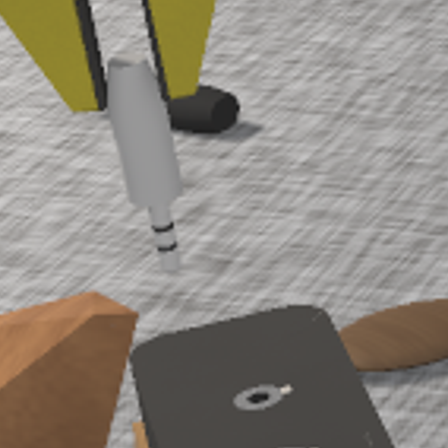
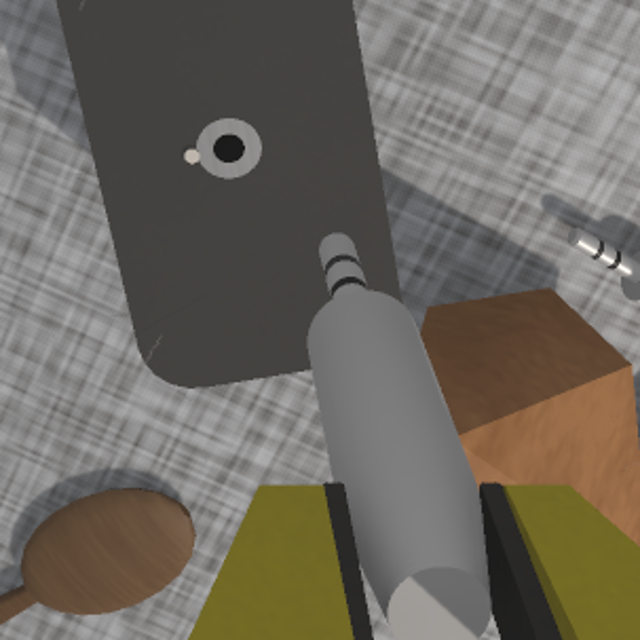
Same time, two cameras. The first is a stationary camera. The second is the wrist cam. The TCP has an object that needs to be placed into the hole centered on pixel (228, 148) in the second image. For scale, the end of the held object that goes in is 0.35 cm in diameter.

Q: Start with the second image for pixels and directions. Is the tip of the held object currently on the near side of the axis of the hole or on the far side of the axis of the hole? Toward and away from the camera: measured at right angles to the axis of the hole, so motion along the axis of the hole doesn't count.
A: near side

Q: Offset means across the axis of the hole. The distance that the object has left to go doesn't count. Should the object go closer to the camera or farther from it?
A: Farther

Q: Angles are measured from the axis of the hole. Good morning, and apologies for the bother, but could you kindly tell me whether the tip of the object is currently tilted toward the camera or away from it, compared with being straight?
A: Away

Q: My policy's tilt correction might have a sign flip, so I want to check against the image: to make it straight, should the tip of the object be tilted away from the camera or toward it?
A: The tip should be tilted toward the camera.
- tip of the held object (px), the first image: (172, 269)
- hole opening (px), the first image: (258, 397)
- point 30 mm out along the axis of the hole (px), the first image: (227, 236)
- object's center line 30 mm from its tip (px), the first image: (135, 103)
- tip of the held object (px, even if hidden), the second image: (336, 246)
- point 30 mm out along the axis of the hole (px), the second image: (240, 302)
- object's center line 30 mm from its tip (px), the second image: (408, 502)
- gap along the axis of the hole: 27 mm
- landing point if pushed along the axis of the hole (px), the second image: (303, 117)
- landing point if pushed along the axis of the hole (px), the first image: (202, 417)
